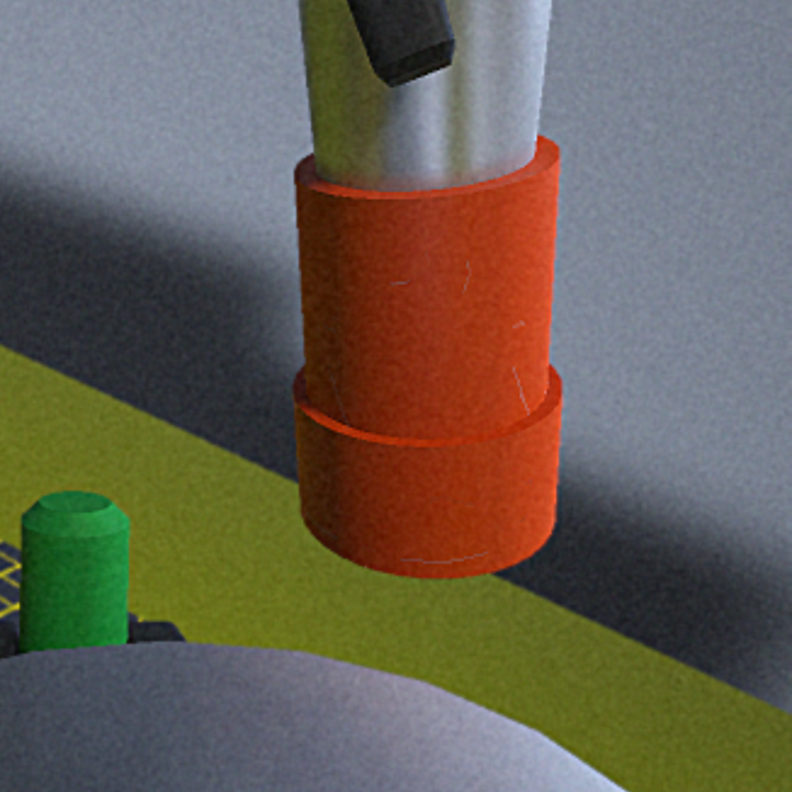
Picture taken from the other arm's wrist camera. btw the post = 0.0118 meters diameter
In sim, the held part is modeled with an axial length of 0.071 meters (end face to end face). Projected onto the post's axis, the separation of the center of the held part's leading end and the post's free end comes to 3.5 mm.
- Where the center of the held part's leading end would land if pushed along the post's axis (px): [419, 543]
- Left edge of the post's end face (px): [39, 499]
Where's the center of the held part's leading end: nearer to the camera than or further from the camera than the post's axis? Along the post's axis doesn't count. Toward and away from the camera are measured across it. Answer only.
Nearer
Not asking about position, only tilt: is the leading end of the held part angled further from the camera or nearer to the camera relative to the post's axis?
Further
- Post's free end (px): [75, 501]
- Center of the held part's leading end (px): [421, 508]
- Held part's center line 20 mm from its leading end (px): [421, 315]
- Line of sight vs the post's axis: 72°
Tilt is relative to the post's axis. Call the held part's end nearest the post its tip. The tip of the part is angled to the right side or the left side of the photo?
It is angled to the right side.
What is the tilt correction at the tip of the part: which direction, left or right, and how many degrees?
Left, 6°
